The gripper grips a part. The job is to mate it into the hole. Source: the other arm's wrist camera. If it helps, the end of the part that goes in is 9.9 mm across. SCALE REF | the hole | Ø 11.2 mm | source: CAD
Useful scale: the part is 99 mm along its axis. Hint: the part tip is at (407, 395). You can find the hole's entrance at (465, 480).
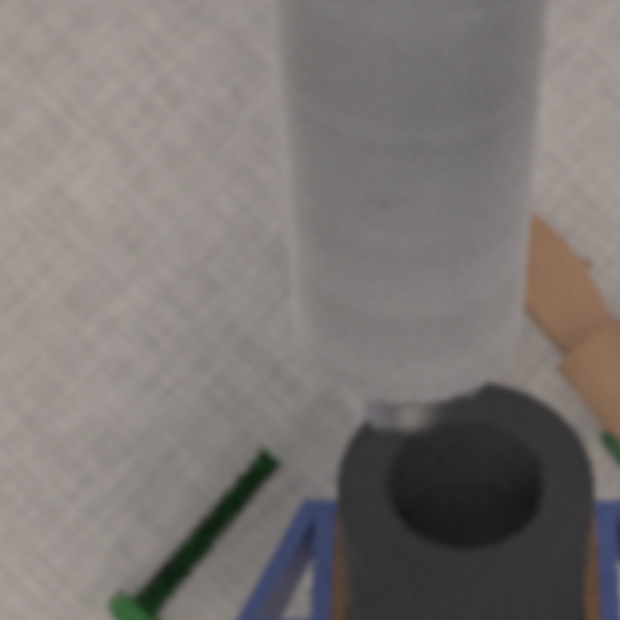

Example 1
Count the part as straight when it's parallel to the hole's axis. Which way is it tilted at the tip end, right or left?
left

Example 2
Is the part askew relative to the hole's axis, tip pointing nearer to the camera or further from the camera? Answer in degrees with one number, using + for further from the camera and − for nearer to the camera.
-0.9

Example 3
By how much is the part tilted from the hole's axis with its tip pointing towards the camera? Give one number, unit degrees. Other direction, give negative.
+0.9

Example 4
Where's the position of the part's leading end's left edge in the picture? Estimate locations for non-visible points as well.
(356, 395)

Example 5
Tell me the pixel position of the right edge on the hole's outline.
(544, 478)

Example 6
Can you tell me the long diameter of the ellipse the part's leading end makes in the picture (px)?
102 px

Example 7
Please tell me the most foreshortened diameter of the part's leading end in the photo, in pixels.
79 px

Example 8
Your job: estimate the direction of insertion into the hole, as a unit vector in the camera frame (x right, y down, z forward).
[0.00, 0.69, 0.73]

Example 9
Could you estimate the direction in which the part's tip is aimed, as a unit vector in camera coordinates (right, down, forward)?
[-0.03, 0.70, 0.71]

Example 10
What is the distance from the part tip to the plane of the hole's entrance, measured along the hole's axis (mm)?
11 mm

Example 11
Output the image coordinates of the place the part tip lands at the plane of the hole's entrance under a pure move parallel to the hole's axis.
(411, 488)

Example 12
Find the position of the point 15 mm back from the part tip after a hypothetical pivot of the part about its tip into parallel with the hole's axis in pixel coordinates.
(400, 235)

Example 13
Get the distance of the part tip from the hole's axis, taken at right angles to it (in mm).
4 mm
